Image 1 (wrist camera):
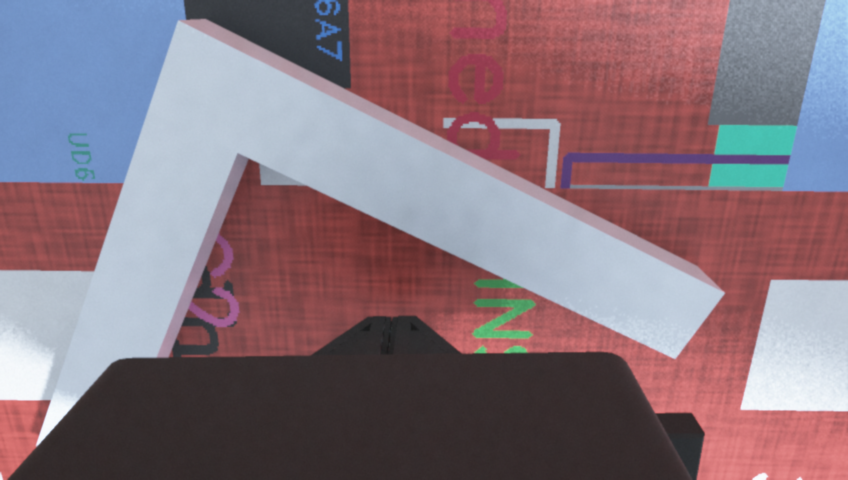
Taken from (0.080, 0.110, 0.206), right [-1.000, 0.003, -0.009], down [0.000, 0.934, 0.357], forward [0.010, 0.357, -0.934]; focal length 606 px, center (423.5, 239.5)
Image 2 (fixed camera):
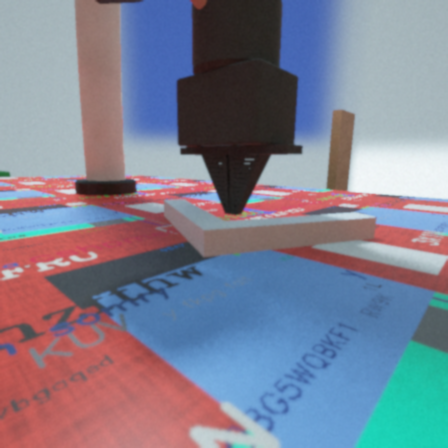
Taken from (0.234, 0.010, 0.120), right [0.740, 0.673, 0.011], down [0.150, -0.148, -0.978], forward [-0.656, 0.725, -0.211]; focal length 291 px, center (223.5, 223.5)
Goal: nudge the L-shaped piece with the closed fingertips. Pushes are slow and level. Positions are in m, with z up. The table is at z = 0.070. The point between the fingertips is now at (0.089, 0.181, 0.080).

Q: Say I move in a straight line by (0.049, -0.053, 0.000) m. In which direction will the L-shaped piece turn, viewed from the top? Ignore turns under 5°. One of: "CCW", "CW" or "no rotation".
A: no rotation
